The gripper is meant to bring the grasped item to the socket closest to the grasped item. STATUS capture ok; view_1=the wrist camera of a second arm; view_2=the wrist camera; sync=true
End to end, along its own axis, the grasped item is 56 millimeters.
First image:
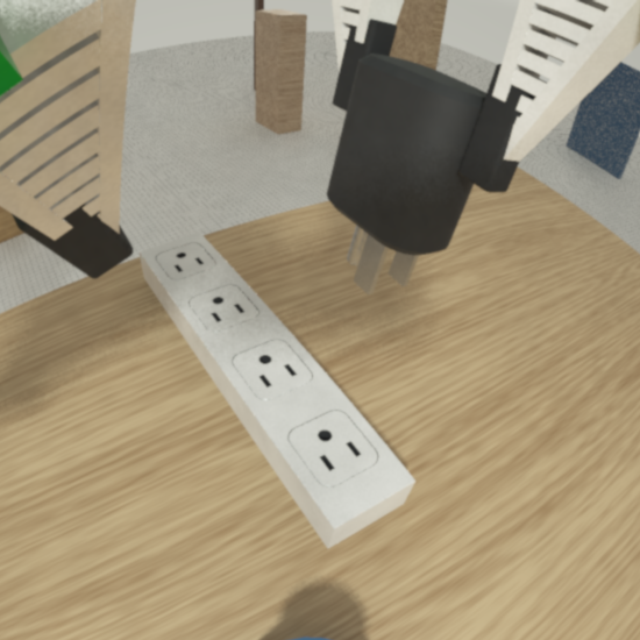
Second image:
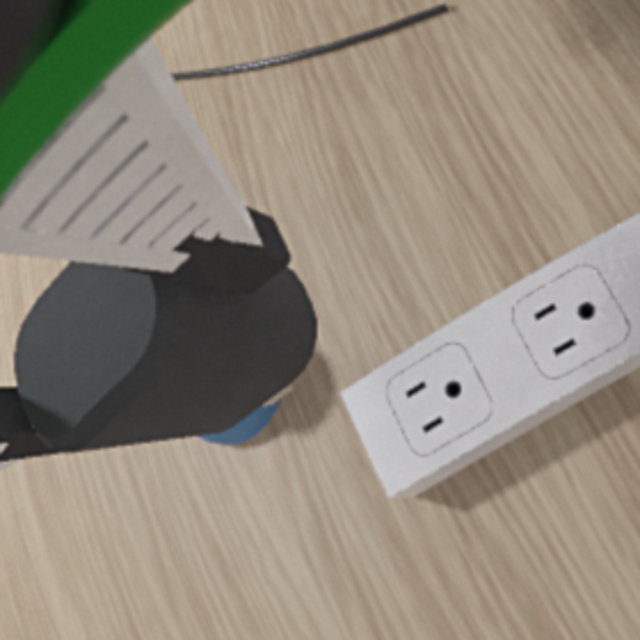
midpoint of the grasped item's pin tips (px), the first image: (368, 273)
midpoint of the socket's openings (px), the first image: (333, 446)
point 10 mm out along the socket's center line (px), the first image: (336, 431)
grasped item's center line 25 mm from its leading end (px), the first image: (394, 191)
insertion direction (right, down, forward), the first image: [-0.01, 0.56, 0.83]
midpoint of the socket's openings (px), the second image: (437, 398)
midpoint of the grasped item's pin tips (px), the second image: (286, 351)
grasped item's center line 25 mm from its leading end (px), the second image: (212, 346)
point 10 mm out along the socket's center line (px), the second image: (425, 395)
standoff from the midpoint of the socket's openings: 8.38 cm
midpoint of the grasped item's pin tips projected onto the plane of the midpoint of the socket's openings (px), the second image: (438, 399)
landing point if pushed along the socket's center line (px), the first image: (333, 445)
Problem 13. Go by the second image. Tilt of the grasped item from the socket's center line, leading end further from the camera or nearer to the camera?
further
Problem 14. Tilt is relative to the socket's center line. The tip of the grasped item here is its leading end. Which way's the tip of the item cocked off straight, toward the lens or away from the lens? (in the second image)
Away
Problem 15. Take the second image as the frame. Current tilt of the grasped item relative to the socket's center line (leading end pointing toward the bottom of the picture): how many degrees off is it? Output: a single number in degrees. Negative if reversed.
-7
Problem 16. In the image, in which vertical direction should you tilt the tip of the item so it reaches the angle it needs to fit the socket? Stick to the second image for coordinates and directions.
Down
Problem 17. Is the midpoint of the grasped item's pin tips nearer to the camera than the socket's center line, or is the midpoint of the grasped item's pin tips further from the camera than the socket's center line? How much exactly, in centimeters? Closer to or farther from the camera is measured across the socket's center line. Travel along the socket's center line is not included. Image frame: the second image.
0.02 cm nearer
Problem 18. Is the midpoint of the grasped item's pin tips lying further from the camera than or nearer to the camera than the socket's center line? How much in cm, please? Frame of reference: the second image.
0.02 cm nearer
